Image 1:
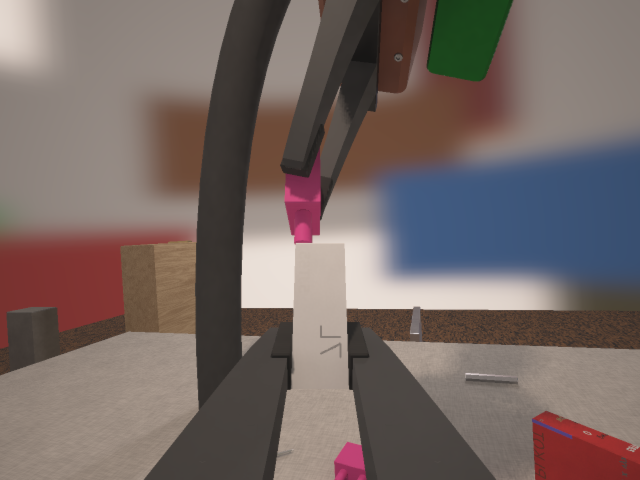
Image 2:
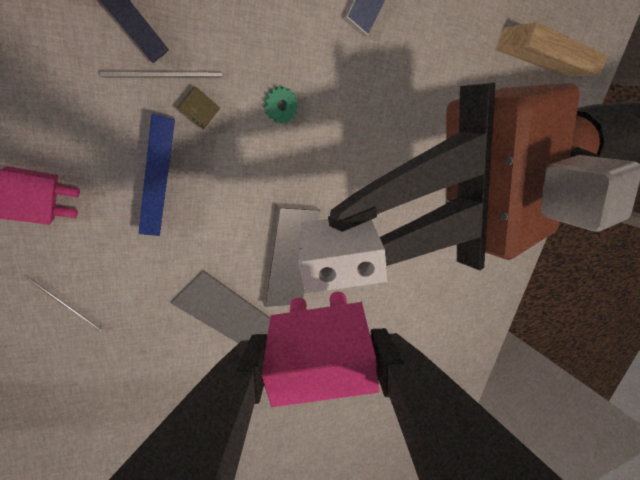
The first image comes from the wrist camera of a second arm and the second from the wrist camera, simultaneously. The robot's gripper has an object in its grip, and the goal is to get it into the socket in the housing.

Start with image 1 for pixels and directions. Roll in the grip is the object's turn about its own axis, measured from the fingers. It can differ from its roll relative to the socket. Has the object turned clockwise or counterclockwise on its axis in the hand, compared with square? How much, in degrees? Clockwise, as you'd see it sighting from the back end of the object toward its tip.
7 degrees counterclockwise

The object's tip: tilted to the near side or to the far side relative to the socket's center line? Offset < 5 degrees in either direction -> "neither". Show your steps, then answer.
Tip at (303, 251)
30 mm back along its center line: (304, 188)
If it were straight, that would be at (304, 188)
The difference has a component of 0.3 px to the near side
At about 1.14 px/mm, that's 0.3 / 1.14 = 0.3 mm
Its back end leans asin(0.3 / 30) = 1° that way, so its tip points to the far side
Answer: neither

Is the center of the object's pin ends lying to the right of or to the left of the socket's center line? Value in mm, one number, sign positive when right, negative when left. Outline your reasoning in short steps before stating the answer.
Tip at (303, 251), socket at (319, 259)
Gap along the axis ≈ 7.9 mm
Pushed straight in, it lands at (303, 269)
Its miss has a component of 16.1 px left
Scale that way ≈ 2.57 px/mm
Offset = 16.1 / 2.57 = 6.3 mm
Answer: -6.3

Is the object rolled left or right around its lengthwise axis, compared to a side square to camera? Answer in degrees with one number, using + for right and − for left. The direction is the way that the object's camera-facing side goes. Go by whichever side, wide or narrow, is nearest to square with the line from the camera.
-3

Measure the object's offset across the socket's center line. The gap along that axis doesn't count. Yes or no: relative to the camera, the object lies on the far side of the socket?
Yes

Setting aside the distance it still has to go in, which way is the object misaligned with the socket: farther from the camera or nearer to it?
Farther
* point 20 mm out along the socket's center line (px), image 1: (319, 211)
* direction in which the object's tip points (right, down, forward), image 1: [0.00, 0.93, -0.37]
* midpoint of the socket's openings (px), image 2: (346, 272)
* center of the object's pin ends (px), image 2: (318, 300)
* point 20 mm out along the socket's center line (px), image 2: (351, 299)
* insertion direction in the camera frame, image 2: [-0.02, -0.42, 0.91]
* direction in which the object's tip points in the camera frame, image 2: [-0.03, -0.42, 0.91]
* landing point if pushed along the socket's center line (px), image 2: (317, 289)

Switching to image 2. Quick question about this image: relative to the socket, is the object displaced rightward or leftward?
It's displaced leftward.
